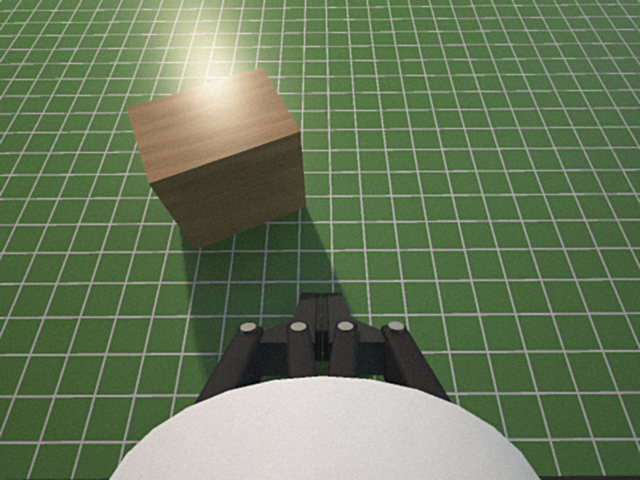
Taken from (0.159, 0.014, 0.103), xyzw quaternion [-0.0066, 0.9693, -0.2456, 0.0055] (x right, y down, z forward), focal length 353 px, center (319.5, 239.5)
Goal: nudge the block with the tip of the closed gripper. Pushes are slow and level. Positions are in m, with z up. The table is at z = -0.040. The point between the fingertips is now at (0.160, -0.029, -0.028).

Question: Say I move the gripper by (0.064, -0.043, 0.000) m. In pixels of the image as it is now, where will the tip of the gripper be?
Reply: (179, 210)

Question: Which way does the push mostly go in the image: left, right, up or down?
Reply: left

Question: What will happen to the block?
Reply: It slides, and turns clockwise by about 30° (seen from above).

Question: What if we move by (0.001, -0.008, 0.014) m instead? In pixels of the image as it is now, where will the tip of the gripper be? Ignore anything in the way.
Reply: (320, 272)

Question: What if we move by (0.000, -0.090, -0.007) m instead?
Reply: (324, 143)

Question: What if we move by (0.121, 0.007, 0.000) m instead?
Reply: (2, 321)
